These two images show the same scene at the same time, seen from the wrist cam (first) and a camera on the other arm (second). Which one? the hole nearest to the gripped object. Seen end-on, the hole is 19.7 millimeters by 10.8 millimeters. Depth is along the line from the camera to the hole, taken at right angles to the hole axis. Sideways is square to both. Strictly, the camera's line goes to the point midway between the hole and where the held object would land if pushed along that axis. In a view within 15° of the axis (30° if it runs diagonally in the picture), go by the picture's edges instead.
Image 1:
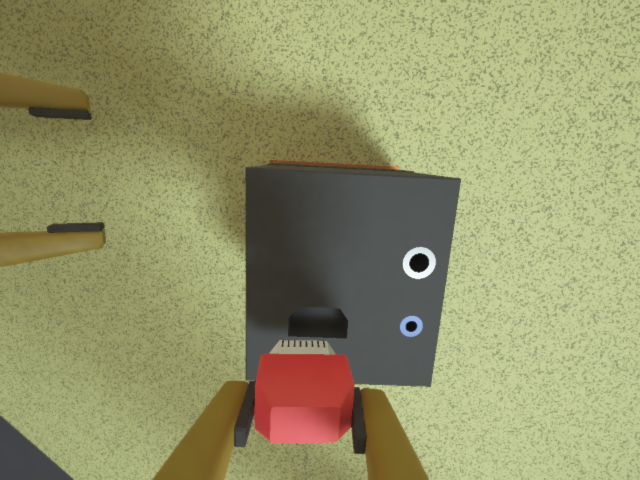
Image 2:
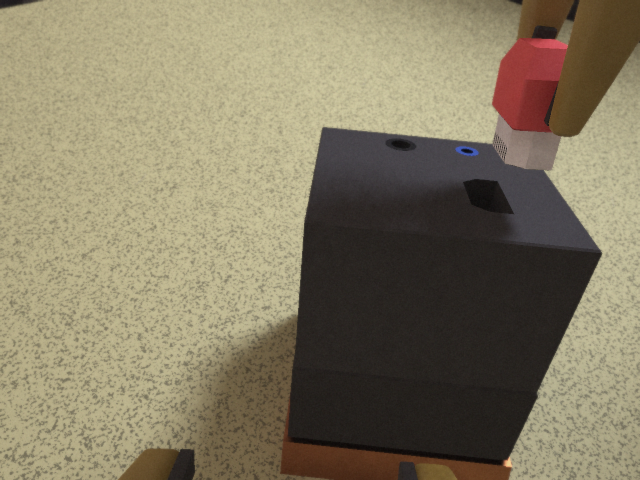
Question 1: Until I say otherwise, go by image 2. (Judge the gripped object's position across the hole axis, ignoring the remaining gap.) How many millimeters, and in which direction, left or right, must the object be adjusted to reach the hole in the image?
5.0 mm, left

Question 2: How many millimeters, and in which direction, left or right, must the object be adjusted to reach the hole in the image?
5.0 mm, left

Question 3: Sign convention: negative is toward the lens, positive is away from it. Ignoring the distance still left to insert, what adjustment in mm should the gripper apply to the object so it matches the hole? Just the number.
3.1

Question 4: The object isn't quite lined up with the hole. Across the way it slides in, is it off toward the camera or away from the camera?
toward

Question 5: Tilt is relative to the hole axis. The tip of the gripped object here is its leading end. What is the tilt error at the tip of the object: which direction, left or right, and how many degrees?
Right, 3°

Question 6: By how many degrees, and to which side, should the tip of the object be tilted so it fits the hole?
3° to the left

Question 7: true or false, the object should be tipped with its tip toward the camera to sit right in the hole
false

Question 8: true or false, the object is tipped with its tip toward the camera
true

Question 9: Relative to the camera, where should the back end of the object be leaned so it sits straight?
Toward the camera
